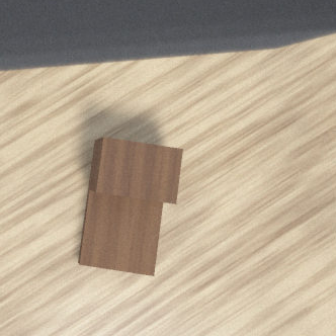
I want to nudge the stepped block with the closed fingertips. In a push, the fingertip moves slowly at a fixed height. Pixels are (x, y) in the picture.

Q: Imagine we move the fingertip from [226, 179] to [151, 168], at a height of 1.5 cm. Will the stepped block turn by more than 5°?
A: Yes
